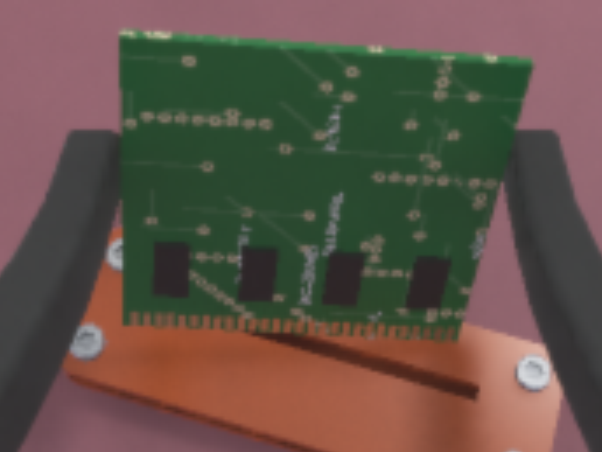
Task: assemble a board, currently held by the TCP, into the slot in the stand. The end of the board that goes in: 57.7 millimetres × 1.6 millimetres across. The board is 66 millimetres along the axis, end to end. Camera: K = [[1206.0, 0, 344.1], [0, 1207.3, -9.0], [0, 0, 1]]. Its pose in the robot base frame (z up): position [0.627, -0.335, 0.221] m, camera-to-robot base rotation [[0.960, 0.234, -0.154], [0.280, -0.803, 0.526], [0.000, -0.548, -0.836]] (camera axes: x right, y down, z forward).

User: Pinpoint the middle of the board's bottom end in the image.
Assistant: [292, 330]
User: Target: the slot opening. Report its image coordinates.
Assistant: [315, 345]
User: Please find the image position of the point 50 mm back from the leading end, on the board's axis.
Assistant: [319, 126]
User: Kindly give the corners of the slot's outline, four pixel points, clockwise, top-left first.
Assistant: [161, 292], [480, 385], [476, 401], [155, 307]
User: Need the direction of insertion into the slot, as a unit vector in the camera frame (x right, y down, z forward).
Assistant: [0.00, 0.55, 0.84]
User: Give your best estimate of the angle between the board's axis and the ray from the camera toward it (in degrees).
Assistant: 35.6 degrees
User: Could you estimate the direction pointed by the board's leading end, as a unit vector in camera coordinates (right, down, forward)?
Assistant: [-0.11, 0.77, 0.62]
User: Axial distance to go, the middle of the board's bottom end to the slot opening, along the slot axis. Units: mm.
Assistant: 5.5 mm
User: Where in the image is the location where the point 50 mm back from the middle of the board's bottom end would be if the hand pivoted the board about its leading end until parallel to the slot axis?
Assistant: [278, 216]
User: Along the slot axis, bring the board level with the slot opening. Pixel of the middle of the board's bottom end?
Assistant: [293, 340]
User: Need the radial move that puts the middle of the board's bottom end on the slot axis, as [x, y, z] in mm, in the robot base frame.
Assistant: [4.0, 0.2, 0.0]
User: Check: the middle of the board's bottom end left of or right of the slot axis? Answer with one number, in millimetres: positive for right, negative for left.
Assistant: -3.8
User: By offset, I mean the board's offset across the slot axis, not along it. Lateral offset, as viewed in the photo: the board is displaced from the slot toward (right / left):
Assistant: Left
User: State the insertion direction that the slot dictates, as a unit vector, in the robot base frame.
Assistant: [0.00, 0.00, -1.00]
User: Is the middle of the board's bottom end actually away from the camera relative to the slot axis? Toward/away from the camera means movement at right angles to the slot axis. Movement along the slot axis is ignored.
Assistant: yes
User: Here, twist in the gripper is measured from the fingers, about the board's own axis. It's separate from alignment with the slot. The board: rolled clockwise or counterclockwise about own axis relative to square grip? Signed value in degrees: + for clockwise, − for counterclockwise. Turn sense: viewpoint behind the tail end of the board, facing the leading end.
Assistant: -1.0
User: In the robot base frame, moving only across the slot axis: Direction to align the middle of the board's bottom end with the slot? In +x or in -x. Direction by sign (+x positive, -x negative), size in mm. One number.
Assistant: 4.0
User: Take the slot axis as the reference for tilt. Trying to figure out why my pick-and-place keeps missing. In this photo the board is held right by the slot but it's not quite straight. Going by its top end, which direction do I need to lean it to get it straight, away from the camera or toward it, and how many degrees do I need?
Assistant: Toward the camera, 17.2°
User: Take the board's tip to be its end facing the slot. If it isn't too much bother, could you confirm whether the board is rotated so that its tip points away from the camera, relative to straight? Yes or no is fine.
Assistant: No
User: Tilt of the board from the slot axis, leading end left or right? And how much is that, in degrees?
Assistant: left, 8.0 degrees
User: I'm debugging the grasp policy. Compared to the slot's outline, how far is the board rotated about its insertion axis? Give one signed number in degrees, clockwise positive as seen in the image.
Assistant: -16.3°
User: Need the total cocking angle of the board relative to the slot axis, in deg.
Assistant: 18.9 degrees
